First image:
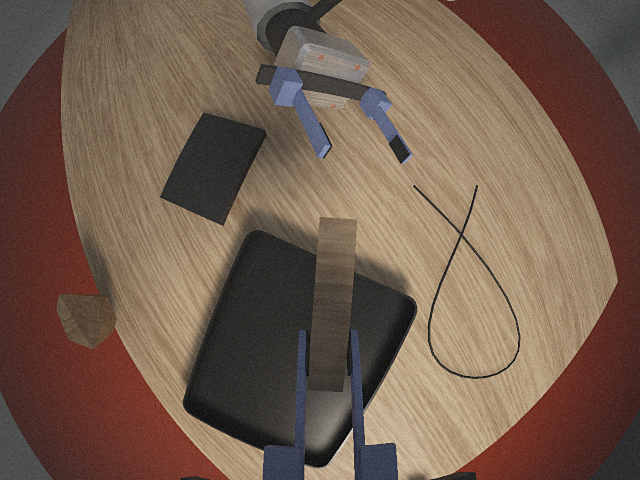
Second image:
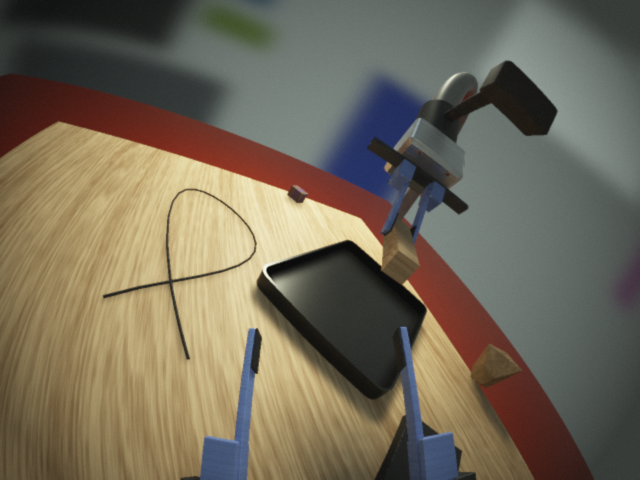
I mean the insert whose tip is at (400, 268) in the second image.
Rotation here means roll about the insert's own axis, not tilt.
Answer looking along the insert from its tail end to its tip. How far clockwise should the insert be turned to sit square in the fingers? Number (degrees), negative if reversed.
+1
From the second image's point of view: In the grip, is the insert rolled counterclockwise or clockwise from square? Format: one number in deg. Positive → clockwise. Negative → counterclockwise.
+1
